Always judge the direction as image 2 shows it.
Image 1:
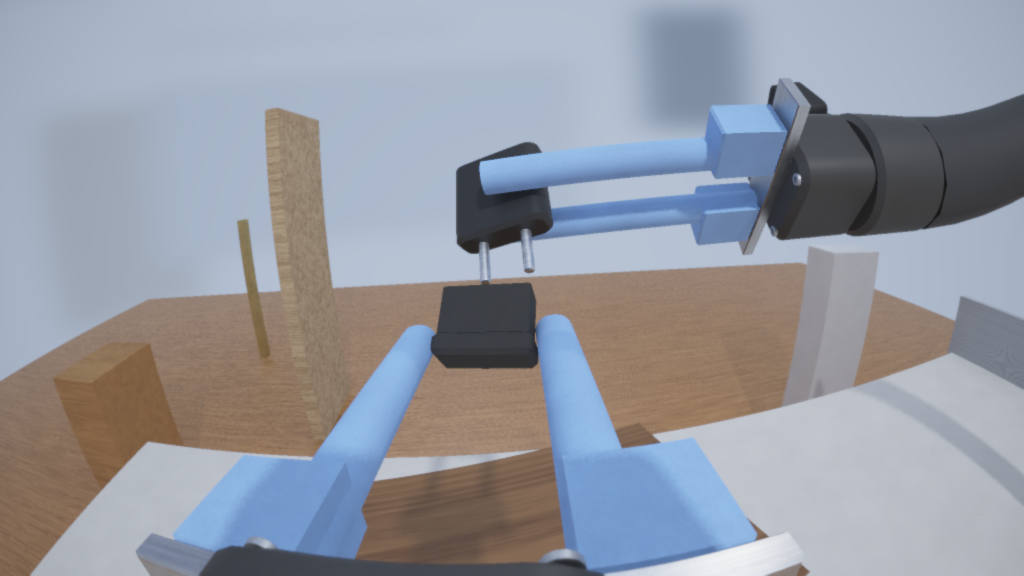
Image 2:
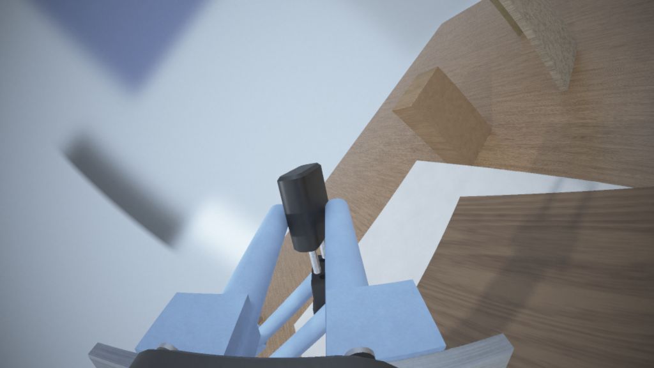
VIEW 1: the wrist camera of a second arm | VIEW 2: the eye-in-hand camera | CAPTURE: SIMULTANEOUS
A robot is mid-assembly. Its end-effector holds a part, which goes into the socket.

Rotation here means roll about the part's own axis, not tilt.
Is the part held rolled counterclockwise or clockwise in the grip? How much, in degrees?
clockwise, 14°
